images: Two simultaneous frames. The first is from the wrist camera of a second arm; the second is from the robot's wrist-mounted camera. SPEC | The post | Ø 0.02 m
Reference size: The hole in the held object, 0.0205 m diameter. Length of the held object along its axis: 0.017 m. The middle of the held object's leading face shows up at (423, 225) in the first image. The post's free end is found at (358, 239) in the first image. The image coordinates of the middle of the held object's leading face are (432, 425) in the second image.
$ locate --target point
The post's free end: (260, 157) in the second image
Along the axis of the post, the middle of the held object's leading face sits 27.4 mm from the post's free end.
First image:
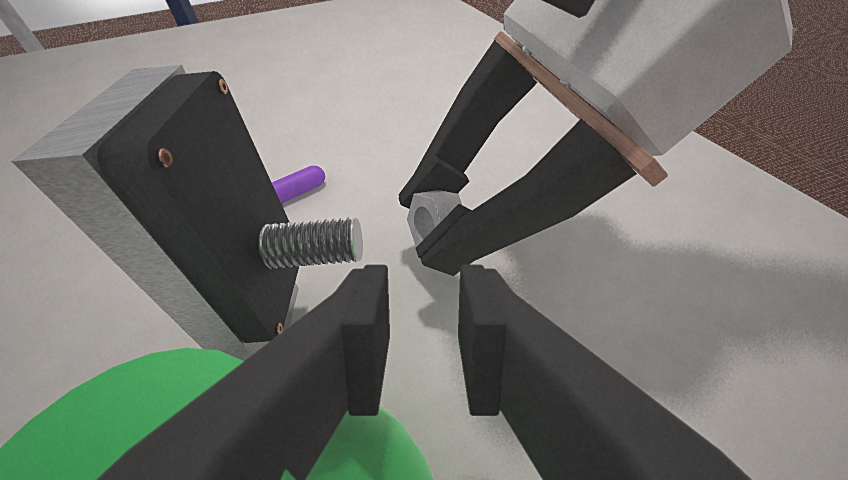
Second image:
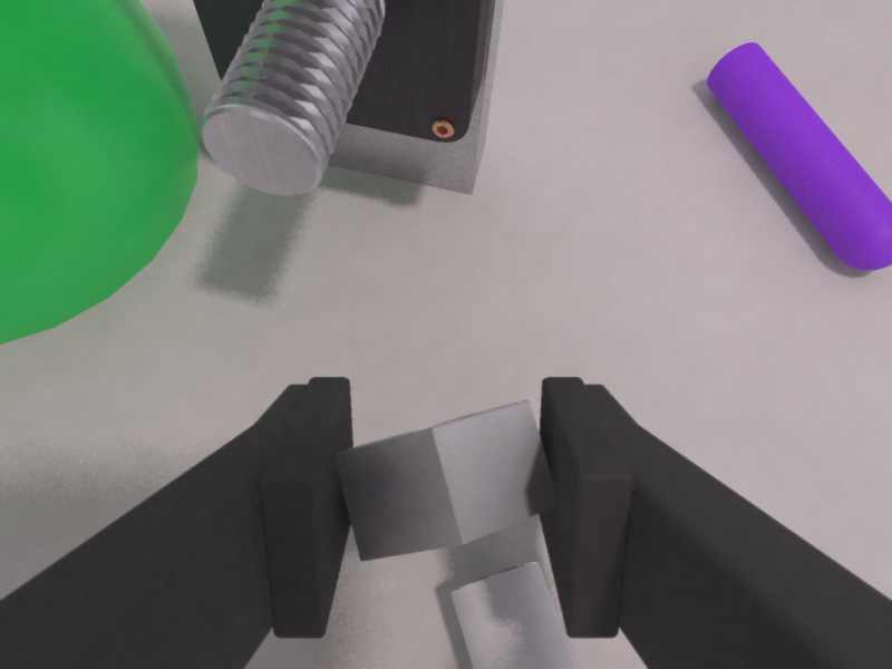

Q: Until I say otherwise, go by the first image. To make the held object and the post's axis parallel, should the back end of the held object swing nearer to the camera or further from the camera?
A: Nearer

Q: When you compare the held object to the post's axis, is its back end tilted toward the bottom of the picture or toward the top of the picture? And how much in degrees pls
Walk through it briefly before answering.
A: Leading end at (423, 225)
10 mm back along its center line: (438, 221)
If it were straight, that would be at (442, 223)
The difference has a component of 2.0 px toward the top of the picture
At about 1.81 px/mm, that's 2.0 / 1.81 = 1.1 mm
Its back end leans asin(1.1 / 10) = 6° that way, so its leading end points toward the bottom of the picture
Answer: 6° up

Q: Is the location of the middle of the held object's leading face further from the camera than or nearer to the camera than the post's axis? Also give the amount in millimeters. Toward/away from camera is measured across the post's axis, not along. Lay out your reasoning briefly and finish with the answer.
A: The first image: leading end at (423, 225), post at (358, 239)
The second image: leading end at (432, 425), post at (260, 157)
Let g be the gap along the axis, d the offset away from the first image's camera, and s the offset downward in the first image
s ≈ -4.3 mm
In the first image it looks 35.6 mm out along the axis: 0.98 g + 0.2 d = 35.6
In the second image it looks 43.4 mm across the axis (right is positive): 0.96 d - 0.29 s = 43.4
Solving: g = 27.4 mm, d = 43.9 mm
Answer: 43.9 mm further
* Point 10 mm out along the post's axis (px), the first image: (381, 237)
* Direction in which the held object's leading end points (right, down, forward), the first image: [-0.83, 0.20, -0.52]
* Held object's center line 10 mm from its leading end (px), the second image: (448, 482)
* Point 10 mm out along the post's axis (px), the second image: (237, 207)
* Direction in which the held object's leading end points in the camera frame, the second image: [-0.27, -0.96, 0.12]
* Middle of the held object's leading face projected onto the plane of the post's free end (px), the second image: (465, 291)
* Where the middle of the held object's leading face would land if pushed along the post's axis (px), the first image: (374, 229)
